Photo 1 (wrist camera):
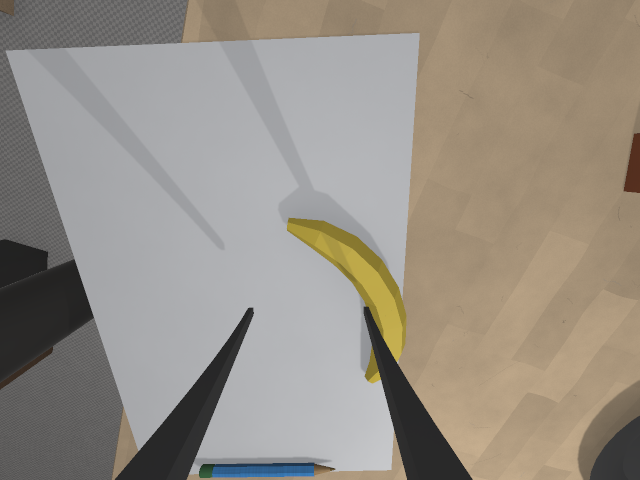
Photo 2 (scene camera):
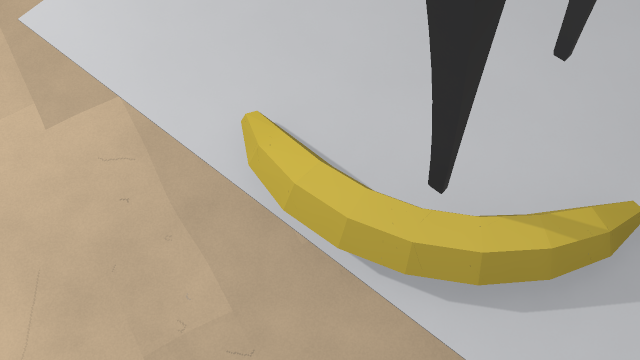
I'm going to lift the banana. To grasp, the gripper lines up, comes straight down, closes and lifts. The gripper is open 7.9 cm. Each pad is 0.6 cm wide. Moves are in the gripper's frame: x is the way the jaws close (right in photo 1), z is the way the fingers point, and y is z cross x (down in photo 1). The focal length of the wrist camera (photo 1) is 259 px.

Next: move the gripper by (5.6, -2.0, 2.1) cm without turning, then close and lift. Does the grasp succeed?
Yes

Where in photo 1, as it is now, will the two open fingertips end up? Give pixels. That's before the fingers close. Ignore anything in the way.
(330, 271) and (433, 270)

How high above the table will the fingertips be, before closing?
0.7 cm
